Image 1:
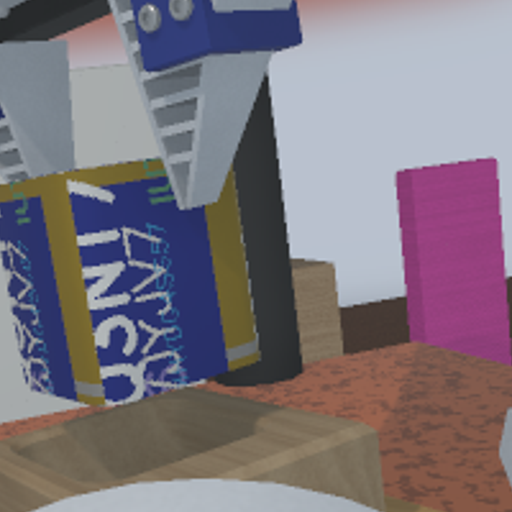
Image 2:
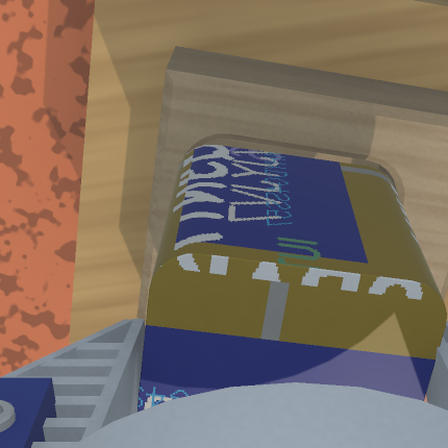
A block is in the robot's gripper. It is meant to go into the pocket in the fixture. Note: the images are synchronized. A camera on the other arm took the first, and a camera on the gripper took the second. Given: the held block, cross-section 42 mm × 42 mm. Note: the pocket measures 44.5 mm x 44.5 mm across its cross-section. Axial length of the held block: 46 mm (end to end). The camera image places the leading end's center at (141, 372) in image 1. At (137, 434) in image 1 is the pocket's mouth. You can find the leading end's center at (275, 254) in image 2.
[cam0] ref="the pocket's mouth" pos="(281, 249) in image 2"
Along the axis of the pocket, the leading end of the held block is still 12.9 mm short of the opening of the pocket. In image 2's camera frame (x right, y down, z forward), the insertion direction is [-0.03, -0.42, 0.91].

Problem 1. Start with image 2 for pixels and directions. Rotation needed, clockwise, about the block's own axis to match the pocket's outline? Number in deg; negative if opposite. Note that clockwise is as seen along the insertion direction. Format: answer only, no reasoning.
+1.0
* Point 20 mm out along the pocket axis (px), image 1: (124, 346)
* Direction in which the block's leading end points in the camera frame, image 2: [-0.02, -0.44, 0.90]
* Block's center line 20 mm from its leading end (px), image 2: (278, 305)
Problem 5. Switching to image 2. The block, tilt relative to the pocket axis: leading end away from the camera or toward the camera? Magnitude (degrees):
1.1° toward
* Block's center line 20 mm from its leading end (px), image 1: (126, 285)
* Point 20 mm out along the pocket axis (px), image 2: (285, 293)
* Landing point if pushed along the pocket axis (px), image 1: (149, 427)
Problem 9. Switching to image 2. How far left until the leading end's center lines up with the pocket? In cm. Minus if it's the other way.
-0.1
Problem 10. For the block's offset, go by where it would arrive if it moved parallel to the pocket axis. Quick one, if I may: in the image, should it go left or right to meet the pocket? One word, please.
right
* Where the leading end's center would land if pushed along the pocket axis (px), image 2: (273, 228)
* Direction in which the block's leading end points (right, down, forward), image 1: [0.15, 0.97, 0.17]
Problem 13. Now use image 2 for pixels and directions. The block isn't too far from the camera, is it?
No, it isn't.
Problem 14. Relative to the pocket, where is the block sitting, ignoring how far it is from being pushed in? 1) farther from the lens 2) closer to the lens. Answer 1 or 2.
2
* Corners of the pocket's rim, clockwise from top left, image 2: (191, 135), (405, 168), (359, 349), (166, 323)
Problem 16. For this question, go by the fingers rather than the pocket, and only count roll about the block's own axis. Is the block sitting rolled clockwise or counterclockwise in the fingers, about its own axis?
Clockwise
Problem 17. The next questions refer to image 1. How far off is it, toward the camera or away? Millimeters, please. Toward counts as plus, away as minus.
-4 mm
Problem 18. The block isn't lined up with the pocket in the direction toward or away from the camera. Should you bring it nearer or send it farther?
Nearer
